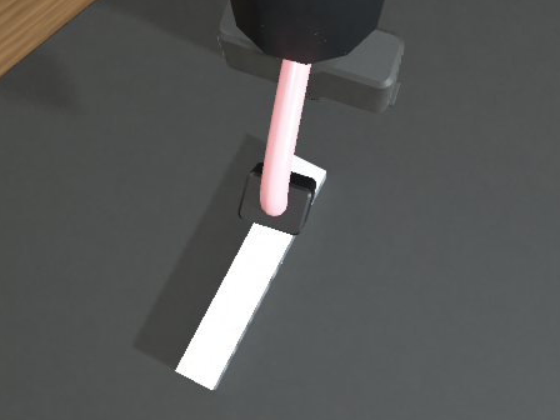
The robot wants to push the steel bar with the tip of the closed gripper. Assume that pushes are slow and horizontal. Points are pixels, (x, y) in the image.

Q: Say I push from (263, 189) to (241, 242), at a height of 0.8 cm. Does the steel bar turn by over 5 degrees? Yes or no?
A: No
